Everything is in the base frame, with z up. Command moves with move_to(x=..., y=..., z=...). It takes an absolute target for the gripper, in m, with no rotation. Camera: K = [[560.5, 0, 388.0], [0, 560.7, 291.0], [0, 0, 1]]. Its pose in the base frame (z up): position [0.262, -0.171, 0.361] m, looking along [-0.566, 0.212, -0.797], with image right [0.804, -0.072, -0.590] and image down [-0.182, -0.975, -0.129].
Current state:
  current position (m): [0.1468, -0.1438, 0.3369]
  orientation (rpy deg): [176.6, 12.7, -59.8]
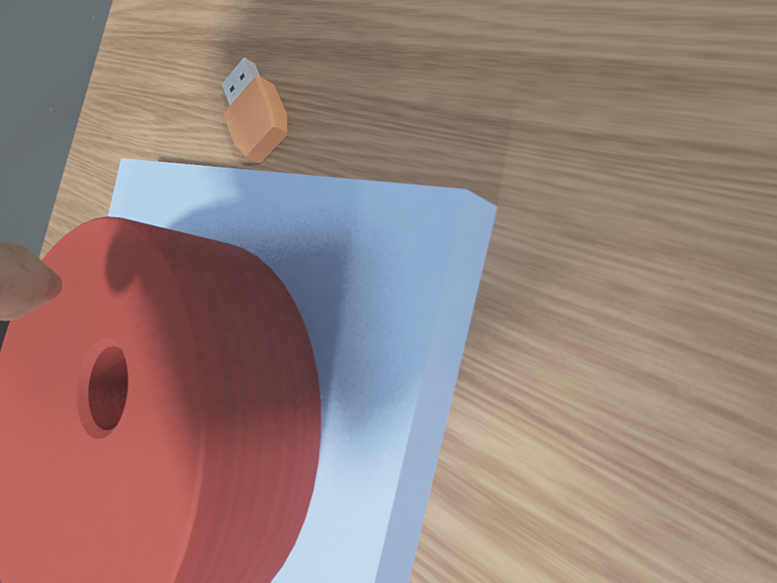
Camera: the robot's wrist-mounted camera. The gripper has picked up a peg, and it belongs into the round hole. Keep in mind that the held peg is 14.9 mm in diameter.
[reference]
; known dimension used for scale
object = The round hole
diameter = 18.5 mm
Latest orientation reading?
[176.6, 12.7, -59.8]

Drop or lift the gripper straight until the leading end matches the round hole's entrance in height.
move_to(x=0.1468, y=-0.1438, z=0.3249)
